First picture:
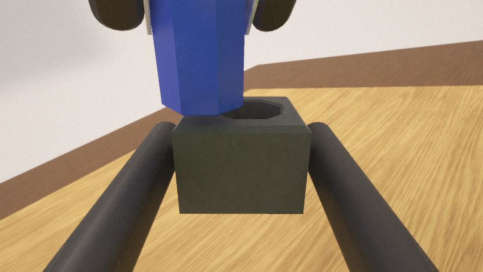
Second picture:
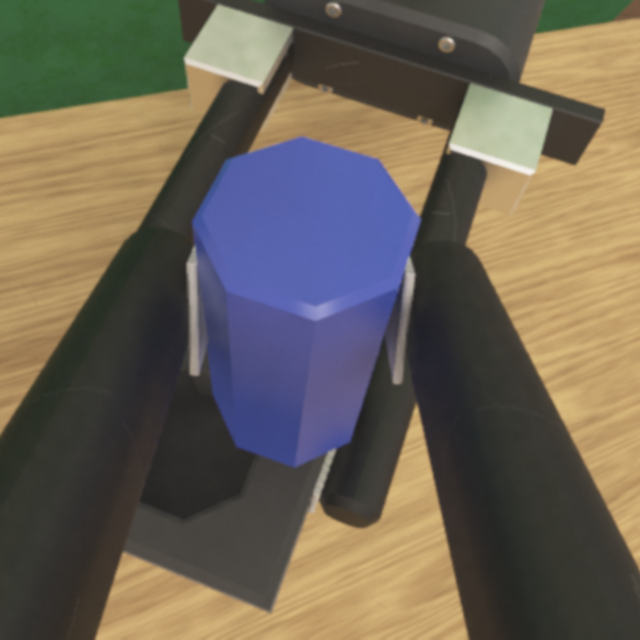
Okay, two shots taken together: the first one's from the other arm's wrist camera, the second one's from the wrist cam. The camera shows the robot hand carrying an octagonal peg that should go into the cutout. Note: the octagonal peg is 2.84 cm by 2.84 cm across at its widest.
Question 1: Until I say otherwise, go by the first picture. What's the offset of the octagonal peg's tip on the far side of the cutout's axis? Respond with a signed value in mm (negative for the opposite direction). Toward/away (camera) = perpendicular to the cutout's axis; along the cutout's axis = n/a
-13.7

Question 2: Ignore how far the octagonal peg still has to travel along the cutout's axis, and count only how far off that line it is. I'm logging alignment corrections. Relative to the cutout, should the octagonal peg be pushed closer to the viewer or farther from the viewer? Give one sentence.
It should be pushed farther from the viewer.

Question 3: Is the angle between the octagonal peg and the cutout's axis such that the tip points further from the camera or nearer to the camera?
Further

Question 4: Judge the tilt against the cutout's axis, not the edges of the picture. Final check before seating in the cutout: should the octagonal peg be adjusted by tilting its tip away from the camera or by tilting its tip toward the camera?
It should be adjusted by tilting its tip 7° toward the camera.
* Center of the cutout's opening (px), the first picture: (248, 108)
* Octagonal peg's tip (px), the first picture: (204, 101)
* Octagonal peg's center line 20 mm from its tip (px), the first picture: (201, 45)
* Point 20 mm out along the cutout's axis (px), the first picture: (249, 59)
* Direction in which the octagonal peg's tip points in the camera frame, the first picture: [-0.02, 0.88, 0.48]
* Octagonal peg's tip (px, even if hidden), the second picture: (290, 394)
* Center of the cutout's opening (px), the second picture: (186, 439)
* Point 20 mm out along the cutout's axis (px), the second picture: (173, 412)
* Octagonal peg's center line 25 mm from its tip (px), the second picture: (296, 335)
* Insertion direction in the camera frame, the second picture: [-0.04, 0.44, 0.90]
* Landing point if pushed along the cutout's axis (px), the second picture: (289, 403)
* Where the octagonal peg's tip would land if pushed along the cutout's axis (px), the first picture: (205, 118)

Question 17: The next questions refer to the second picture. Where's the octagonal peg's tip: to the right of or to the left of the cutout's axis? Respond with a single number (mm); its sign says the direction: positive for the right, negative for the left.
+21.0

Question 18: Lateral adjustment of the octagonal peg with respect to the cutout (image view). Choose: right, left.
Left
